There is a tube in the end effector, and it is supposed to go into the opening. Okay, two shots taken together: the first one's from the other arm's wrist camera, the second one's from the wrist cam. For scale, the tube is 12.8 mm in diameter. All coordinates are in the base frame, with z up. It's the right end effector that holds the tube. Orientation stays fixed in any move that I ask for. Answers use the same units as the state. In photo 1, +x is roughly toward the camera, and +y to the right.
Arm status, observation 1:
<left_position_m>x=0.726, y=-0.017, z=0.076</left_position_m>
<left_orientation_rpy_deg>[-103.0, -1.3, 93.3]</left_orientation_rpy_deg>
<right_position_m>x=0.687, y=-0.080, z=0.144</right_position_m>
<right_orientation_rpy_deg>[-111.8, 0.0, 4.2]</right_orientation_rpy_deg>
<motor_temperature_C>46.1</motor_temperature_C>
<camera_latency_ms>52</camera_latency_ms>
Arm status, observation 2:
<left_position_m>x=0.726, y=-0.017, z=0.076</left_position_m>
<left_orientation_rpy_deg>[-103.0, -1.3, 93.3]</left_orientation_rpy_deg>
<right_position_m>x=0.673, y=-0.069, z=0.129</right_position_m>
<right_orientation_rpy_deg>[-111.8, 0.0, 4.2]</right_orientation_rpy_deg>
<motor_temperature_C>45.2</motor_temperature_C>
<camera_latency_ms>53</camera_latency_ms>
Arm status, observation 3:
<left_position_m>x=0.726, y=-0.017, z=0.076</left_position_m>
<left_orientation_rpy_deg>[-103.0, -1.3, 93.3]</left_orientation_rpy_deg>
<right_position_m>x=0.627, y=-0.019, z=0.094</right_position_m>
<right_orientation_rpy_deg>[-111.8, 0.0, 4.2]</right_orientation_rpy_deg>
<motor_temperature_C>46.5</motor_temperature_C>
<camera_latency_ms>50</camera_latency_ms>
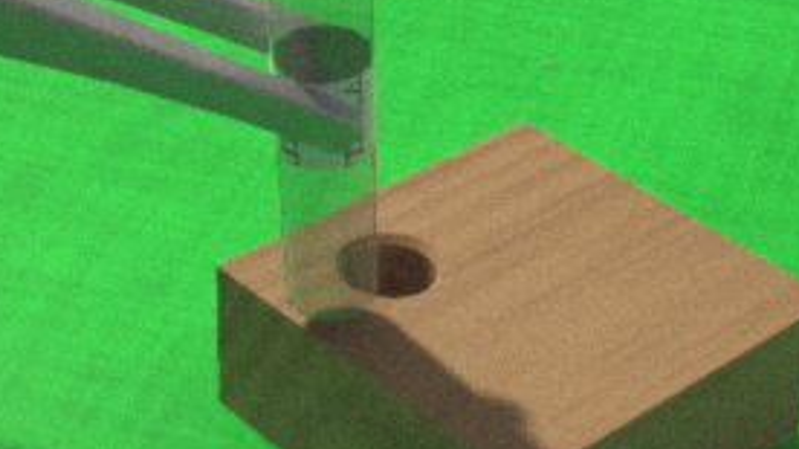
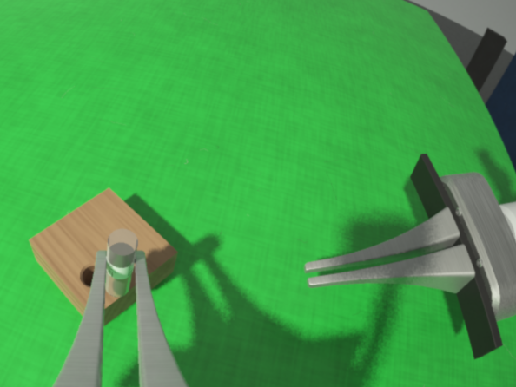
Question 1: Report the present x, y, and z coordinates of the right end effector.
x=0.627, y=-0.019, z=0.094
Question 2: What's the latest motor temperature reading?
46.5 C
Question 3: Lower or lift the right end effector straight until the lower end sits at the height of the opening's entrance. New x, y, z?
x=0.627, y=-0.019, z=0.090
